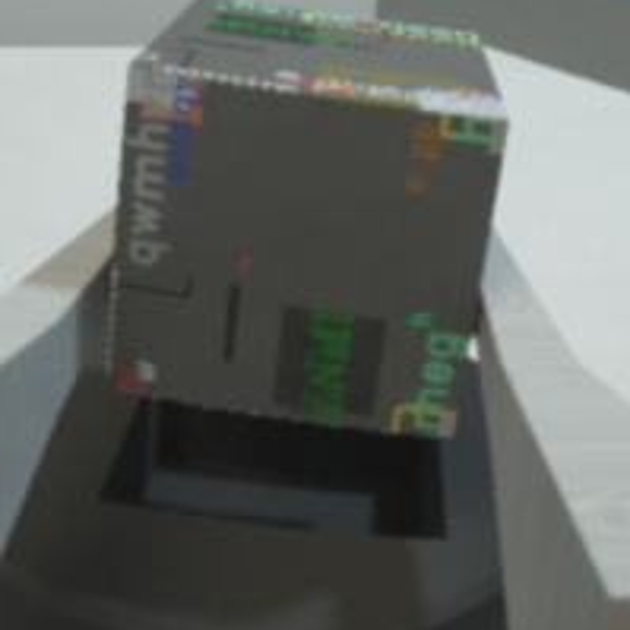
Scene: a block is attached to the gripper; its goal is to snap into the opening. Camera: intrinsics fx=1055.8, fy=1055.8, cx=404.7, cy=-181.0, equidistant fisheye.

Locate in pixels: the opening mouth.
(285,436)
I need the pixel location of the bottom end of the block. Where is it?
(292,338)
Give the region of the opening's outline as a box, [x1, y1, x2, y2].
[96, 347, 447, 540]
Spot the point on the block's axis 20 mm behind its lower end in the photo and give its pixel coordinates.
(308,208)
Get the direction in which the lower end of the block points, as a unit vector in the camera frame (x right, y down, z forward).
[-0.14, 0.99, 0.01]
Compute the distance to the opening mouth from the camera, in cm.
16.2 cm
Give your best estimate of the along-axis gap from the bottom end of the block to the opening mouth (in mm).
19
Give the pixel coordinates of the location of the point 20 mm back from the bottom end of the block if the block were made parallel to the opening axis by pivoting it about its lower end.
(302,206)
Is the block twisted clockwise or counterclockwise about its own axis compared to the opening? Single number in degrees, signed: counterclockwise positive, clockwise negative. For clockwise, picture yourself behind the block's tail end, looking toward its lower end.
0.0
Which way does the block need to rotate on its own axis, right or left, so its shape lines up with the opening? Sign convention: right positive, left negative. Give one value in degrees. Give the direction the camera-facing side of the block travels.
0.0
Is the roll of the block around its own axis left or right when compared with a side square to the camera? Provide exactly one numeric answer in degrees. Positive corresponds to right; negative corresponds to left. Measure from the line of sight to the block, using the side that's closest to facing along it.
-1.6
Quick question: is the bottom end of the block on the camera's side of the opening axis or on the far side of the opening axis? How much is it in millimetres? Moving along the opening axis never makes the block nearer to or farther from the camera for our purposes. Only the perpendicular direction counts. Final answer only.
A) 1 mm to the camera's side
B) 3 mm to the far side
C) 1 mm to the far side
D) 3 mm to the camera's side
D
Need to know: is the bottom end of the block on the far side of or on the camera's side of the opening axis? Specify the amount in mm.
3 mm to the camera's side
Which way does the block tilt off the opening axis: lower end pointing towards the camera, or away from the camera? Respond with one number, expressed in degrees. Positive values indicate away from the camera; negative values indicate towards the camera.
1.4
